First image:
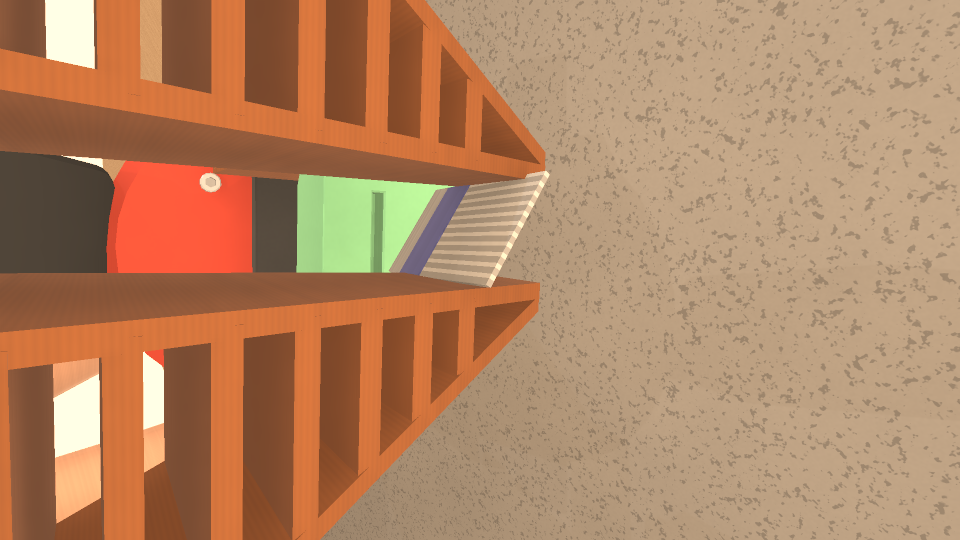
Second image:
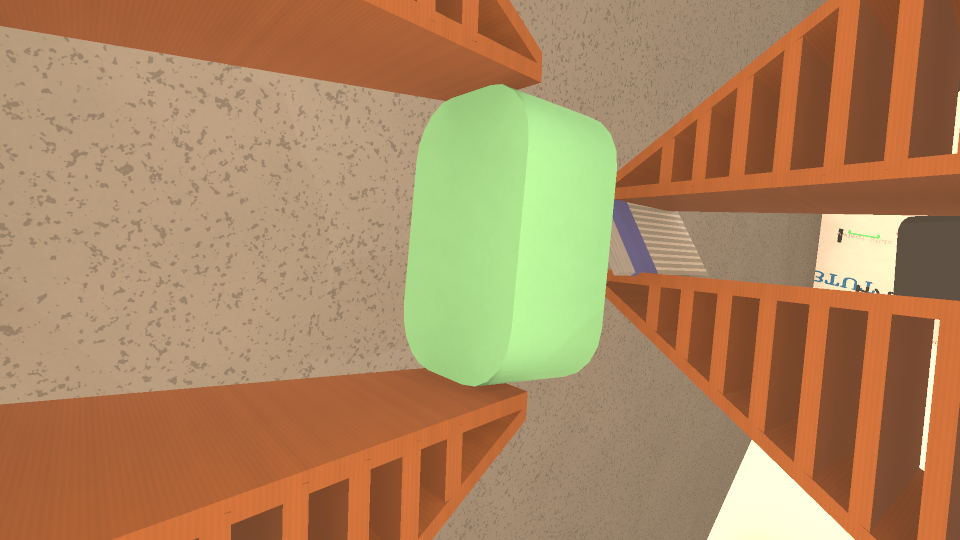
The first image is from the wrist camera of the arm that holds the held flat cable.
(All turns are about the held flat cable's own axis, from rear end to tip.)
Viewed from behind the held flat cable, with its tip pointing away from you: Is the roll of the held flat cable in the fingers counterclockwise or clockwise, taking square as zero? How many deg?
31 degrees clockwise
